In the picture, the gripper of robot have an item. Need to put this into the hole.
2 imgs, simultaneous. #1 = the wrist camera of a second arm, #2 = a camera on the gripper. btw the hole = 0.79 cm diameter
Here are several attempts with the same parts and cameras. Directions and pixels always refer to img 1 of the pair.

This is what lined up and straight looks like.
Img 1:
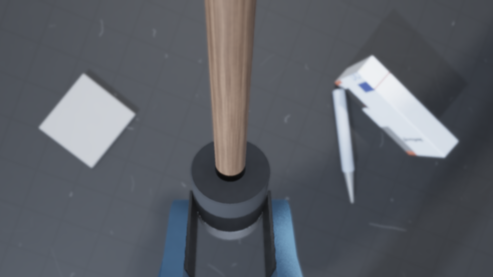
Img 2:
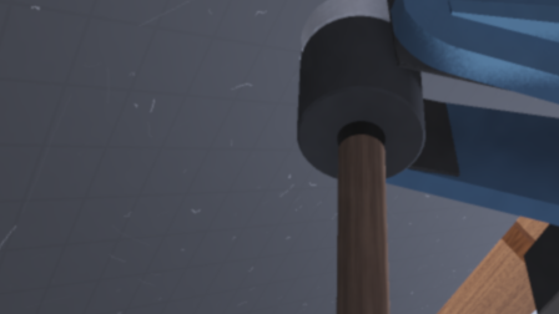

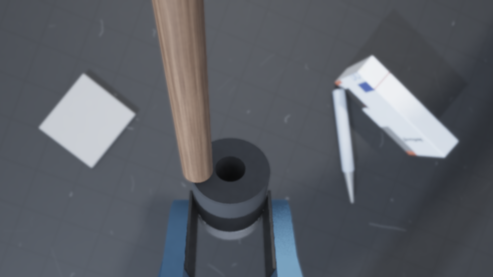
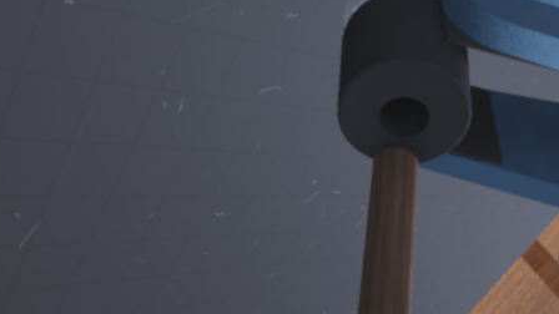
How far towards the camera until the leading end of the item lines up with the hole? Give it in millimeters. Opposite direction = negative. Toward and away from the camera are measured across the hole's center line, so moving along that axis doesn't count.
-0.9

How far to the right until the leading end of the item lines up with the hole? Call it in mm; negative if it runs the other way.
8.2

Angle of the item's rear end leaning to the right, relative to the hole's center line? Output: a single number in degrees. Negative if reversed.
1

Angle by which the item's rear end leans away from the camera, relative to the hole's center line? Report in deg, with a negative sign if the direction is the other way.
3

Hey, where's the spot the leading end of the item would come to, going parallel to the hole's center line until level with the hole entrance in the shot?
[198, 174]

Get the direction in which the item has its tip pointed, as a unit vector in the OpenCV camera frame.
[-0.03, 0.63, 0.78]

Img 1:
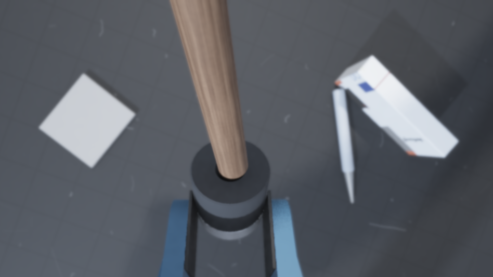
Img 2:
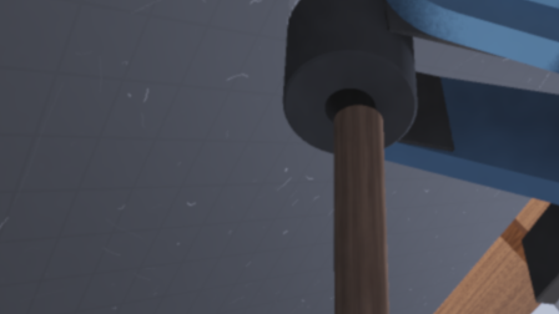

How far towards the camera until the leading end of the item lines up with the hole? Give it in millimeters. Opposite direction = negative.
-1.1

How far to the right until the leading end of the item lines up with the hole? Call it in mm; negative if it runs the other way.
-0.7

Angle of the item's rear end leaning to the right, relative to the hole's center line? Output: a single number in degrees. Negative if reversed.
-6

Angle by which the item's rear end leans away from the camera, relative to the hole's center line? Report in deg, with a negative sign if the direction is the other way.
-3

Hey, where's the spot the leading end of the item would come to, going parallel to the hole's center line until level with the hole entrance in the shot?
[233, 172]

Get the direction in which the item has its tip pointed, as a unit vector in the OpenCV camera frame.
[0.10, 0.55, 0.83]
